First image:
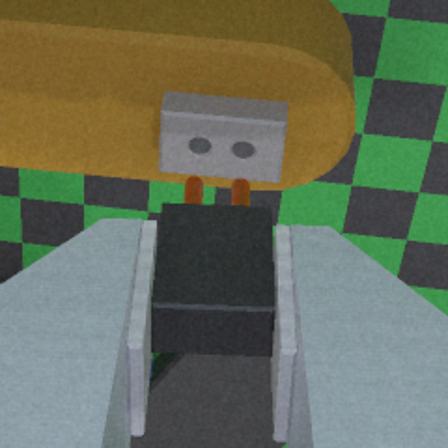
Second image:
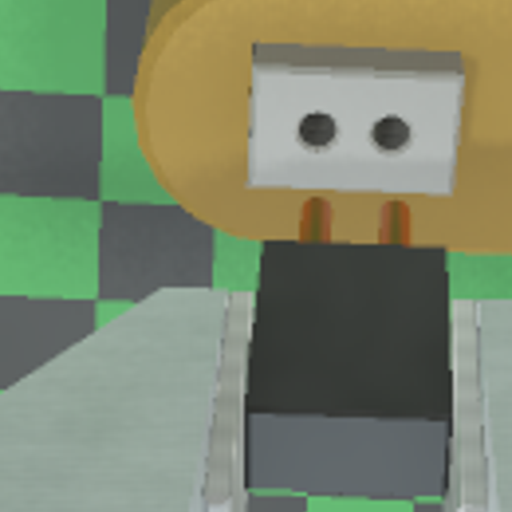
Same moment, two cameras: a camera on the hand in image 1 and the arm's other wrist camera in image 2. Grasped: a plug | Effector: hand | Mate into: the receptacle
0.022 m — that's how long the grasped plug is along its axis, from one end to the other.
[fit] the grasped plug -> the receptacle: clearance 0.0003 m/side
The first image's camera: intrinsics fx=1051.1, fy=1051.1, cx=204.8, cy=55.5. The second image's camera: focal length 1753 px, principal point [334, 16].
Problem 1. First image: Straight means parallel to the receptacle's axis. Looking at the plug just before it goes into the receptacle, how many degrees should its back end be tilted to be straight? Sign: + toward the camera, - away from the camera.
-6.4°

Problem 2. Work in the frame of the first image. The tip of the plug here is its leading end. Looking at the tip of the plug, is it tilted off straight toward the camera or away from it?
Away
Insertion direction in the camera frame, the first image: [0.08, -0.58, 0.81]
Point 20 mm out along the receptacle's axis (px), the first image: [207, 279]
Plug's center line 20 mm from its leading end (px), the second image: [348, 424]
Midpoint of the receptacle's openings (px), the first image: [221, 149]
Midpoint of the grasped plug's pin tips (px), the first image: [217, 184]

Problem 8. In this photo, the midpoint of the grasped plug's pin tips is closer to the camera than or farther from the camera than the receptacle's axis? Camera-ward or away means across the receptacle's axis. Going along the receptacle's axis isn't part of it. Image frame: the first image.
Closer
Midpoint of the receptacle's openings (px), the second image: [354, 133]
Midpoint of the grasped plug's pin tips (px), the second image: [355, 211]
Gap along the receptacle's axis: 7.8 mm

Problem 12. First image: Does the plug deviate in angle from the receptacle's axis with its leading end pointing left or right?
Left

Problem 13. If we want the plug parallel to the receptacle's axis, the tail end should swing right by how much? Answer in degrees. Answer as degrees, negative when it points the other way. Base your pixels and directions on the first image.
-2.4
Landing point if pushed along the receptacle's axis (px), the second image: [352, 155]
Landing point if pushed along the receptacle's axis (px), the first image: [222, 138]
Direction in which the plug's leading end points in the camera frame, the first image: [0.03, -0.49, 0.87]

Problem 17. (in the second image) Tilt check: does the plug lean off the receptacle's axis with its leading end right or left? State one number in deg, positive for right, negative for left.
+3.2

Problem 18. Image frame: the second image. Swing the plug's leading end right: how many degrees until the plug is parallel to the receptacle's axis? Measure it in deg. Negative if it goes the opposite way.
-3.2
